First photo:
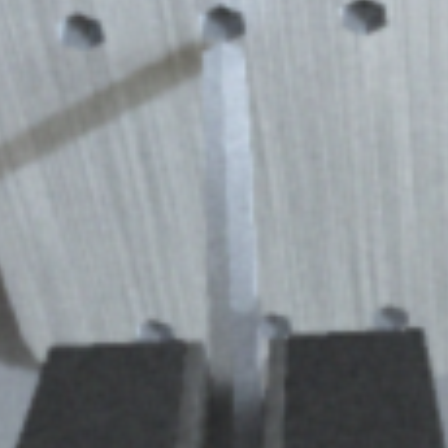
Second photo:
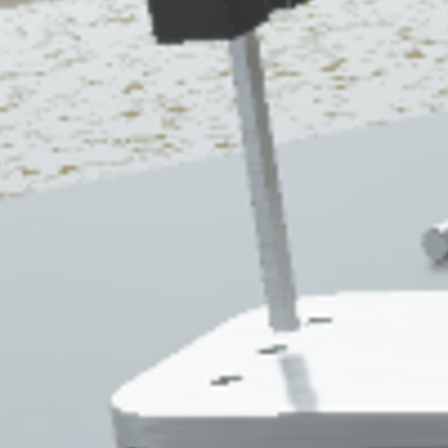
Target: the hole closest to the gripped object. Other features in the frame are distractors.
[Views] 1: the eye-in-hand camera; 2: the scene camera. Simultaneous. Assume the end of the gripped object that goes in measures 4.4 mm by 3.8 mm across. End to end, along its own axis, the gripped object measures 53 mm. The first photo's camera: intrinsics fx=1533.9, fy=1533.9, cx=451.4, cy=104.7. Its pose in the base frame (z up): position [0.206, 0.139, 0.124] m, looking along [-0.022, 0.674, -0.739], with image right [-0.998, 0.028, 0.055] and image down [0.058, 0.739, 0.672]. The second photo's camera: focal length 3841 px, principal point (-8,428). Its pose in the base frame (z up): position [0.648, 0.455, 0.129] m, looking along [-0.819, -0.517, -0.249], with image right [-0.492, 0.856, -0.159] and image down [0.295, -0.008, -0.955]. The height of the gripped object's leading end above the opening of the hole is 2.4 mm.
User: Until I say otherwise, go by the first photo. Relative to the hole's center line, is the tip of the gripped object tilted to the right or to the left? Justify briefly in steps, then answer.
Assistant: Tip at (224,58)
30 mm back along its center line: (232,285)
If it were straight, that would be at (203,300)
The difference has a component of 27.5 px to the right
At about 12.57 px/mm, that's 27.5 / 12.57 = 2.2 mm
Its rear end leans asin(2.2 / 30) = 4° that way, so its tip points to the left
=> Left
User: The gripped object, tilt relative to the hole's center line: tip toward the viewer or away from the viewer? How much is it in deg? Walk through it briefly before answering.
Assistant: Tip at (224,58)
30 mm back along its center line: (232,285)
If it were straight, that would be at (203,300)
The difference has a component of 15.0 px toward the viewer
At about 8.2 px/mm, that's 15.0 / 8.2 = 1.8 mm
Its rear end leans asin(1.8 / 30) = 3° that way, so its tip points away from the viewer
=> Away, 3°
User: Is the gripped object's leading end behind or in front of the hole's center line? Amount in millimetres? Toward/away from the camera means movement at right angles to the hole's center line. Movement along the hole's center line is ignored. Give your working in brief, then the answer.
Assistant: The first photo: tip at (224,58), hole at (222,24)
The second photo: tip at (286,332), hole at (273,350)
Let g be the gap along the axis, d the offset away from the first photo's camera, and s the offset to the right in the first photo
s ≈ 0.4 mm
In the first photo it looks 3.2 mm out along the axis: 0.63 g + 0.77 d = 3.2
In the second photo it looks 2.0 mm out along the axis: 0.97 g - 0.15 d + 0.19 s = 2.0
Solving: g = 2.3 mm, d = 2.2 mm
=> Behind, 2.2 mm
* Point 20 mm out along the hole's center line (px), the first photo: (209,172)
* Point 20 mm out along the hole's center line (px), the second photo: (251,198)
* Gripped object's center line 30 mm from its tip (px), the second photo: (251,100)
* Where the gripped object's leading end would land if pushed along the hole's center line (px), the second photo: (288,349)
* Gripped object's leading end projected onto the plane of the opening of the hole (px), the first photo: (225,42)
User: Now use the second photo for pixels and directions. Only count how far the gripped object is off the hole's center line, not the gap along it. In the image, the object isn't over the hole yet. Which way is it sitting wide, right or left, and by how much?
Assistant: Right, 2.0 mm
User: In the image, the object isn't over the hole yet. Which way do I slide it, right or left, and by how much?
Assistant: Left, 2.0 mm
